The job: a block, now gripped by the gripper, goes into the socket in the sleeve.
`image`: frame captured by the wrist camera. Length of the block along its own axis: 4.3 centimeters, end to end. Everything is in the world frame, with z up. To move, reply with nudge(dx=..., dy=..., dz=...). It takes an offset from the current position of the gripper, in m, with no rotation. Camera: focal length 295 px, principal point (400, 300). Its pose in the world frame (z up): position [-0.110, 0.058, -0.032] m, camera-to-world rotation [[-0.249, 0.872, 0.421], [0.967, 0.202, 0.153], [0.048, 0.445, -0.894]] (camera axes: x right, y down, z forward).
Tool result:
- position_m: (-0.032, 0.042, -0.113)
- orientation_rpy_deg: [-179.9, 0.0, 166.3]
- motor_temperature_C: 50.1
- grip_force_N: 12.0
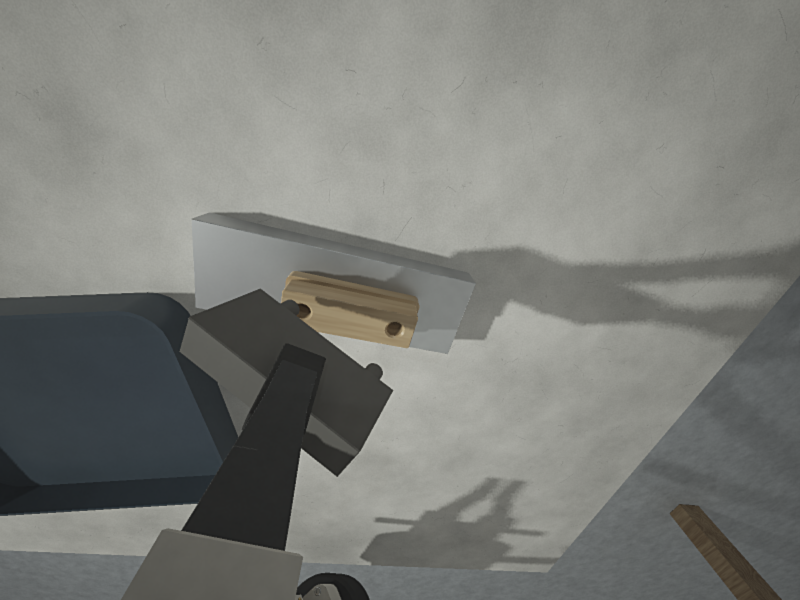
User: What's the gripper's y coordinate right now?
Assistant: 0.042 m
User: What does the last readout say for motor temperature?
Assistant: 50.1 C
